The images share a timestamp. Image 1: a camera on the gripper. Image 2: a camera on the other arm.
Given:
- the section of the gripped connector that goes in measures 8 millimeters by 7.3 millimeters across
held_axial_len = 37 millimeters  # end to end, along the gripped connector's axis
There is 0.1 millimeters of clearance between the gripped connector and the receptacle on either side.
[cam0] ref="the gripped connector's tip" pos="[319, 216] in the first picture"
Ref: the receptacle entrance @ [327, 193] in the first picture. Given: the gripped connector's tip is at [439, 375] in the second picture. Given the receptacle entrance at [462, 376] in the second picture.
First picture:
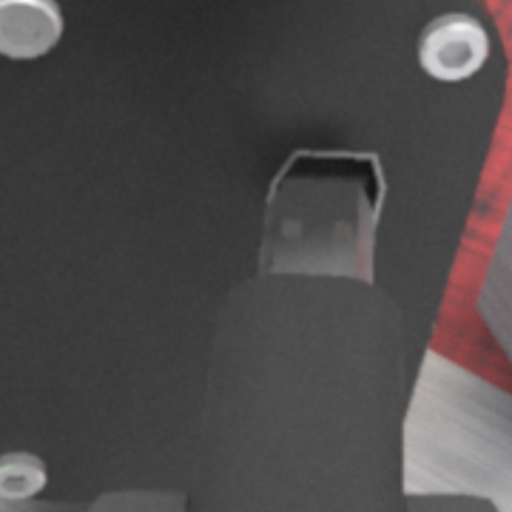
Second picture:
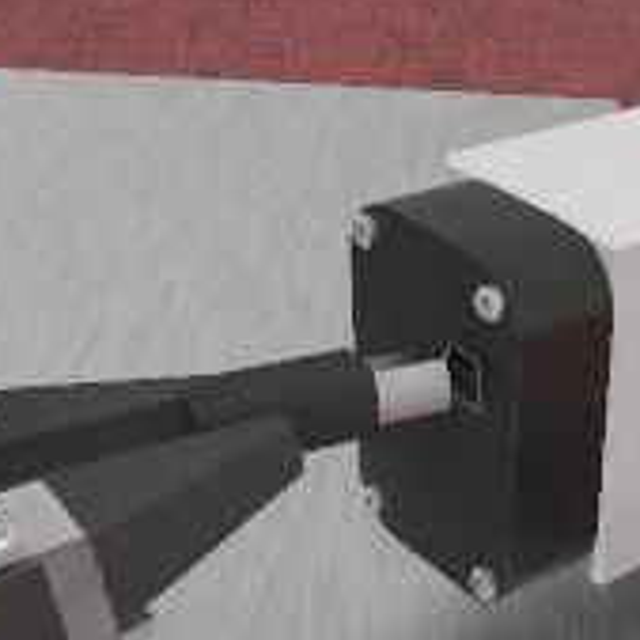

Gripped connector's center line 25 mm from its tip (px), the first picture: [298, 494]
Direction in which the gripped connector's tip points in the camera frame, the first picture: [0.02, -0.60, 0.80]
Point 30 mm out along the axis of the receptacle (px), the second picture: [285, 439]
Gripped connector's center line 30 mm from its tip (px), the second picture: [238, 418]
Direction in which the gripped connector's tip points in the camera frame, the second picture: [0.84, -0.24, 0.49]
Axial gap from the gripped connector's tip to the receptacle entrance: 3.4 mm
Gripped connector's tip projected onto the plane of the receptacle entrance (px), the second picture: [457, 368]
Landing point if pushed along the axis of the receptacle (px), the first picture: [313, 186]
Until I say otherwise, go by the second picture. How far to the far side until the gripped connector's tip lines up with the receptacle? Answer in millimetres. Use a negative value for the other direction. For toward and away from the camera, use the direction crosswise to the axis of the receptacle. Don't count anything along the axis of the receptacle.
-0.5
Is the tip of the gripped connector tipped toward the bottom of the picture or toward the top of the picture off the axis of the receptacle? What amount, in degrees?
Down, 7°
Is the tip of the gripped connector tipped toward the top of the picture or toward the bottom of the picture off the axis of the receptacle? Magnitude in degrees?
Down, 7°
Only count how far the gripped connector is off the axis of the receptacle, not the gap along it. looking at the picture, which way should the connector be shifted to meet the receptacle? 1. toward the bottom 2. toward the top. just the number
1
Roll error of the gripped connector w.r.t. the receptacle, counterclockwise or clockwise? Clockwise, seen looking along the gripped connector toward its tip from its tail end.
Counterclockwise
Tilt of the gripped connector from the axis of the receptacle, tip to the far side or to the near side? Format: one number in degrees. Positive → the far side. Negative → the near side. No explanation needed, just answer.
-9
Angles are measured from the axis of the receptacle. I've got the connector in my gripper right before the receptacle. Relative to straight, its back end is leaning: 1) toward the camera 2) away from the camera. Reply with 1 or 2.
2
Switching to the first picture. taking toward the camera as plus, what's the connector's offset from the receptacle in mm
+1.0 mm
